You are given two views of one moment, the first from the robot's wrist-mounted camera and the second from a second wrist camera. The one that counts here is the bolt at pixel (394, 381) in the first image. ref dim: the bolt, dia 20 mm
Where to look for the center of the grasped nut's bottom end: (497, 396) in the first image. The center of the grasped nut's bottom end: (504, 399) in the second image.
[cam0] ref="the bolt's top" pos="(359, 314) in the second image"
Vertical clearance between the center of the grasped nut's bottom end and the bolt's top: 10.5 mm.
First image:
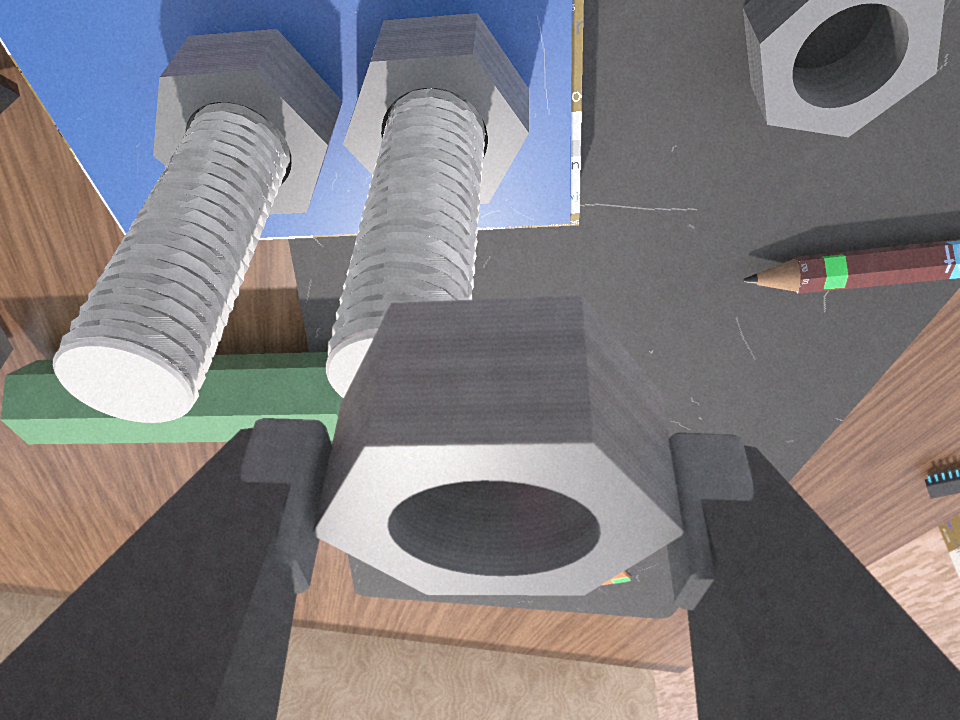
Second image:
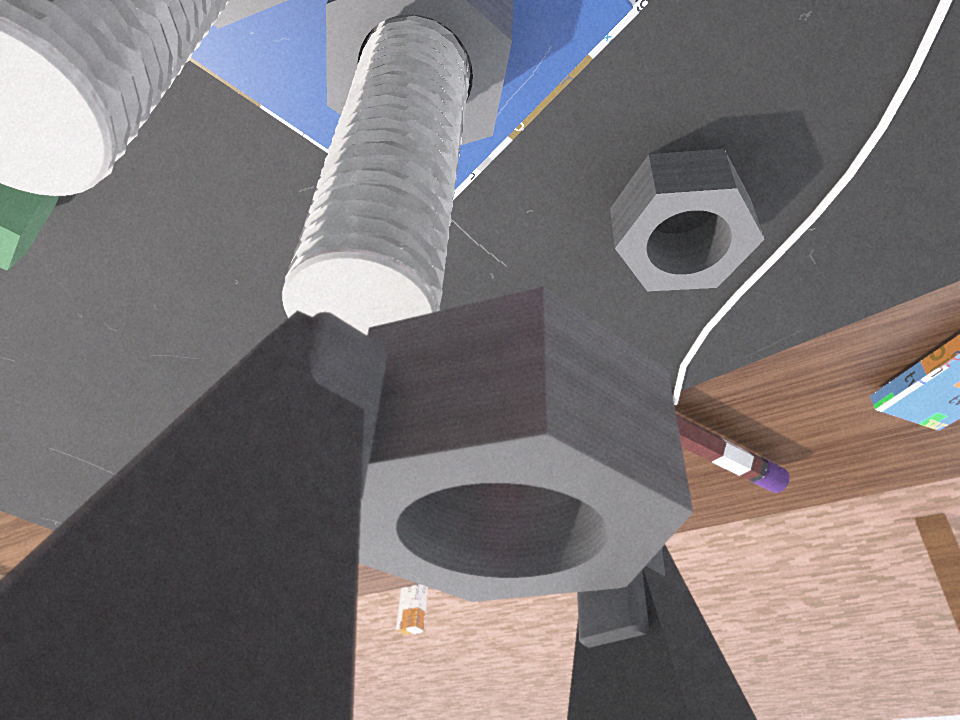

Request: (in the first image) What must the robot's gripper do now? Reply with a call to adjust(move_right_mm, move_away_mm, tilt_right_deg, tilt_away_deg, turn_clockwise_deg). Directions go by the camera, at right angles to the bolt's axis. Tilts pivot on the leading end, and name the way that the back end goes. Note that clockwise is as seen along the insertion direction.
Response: adjust(-13.1, 13.0, 0, 0, 0)
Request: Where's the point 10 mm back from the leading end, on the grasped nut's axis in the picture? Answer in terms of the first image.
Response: (495, 472)
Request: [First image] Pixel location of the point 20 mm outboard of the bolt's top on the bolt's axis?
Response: (372, 512)
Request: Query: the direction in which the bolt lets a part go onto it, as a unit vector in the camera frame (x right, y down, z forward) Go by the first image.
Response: [0.05, -0.77, 0.63]
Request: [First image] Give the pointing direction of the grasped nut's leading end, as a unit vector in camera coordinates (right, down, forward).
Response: [0.04, -0.77, 0.64]
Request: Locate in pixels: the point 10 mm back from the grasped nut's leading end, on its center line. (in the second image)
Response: (503, 474)
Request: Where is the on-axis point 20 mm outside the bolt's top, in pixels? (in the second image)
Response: (328, 451)
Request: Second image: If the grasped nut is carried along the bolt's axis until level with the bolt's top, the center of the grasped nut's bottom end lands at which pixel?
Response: (507, 332)
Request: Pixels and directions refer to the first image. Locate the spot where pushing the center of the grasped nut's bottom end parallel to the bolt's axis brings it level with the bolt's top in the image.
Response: (500, 329)
